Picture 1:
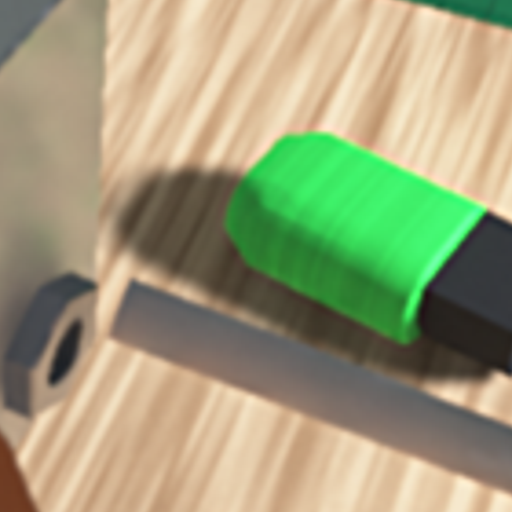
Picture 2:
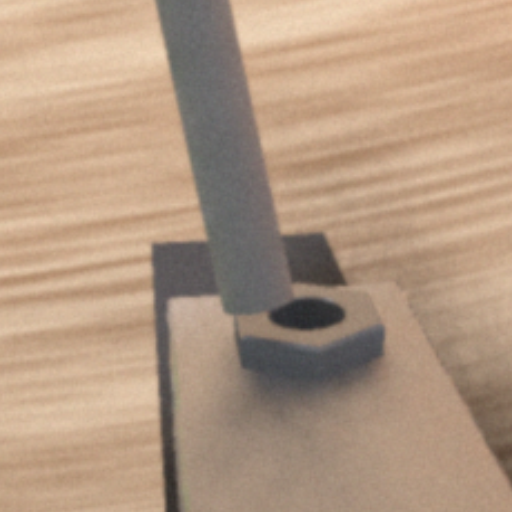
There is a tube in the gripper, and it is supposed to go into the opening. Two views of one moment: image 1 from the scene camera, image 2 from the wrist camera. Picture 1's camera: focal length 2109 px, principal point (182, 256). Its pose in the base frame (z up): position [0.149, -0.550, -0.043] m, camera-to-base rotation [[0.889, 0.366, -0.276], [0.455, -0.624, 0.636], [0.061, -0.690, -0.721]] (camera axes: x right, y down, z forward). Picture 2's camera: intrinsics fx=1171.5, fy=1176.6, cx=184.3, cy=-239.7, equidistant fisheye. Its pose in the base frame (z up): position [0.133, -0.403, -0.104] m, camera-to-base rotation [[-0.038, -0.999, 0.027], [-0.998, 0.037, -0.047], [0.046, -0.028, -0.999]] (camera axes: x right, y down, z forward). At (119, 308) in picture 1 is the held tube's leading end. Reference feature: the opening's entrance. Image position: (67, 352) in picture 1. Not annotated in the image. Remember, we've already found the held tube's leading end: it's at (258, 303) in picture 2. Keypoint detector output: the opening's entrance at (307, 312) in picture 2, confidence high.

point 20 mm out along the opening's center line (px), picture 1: (234, 424)
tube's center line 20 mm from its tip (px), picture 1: (294, 376)
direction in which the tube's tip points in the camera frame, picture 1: [-0.93, -0.36, 0.05]
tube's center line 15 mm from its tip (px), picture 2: (226, 158)
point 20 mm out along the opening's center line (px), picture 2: (304, 128)
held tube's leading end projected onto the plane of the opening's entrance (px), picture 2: (259, 333)
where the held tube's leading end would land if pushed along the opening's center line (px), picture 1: (92, 296)

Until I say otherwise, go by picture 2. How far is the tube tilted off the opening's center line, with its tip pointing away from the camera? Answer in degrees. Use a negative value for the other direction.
-8

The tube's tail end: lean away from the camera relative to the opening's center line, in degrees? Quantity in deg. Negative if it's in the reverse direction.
8

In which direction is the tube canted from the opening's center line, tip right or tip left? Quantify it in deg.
11° right

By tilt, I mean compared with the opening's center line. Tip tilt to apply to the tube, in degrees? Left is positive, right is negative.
+11°

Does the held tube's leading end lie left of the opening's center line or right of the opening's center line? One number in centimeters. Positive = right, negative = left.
-0.48

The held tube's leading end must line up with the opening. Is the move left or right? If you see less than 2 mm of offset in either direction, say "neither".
right

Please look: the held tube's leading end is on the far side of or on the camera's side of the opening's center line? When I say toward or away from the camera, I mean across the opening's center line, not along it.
camera's side

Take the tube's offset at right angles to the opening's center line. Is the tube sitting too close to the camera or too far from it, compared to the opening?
Too close

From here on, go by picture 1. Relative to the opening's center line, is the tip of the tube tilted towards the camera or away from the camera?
towards

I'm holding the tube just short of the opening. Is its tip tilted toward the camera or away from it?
Toward the camera.
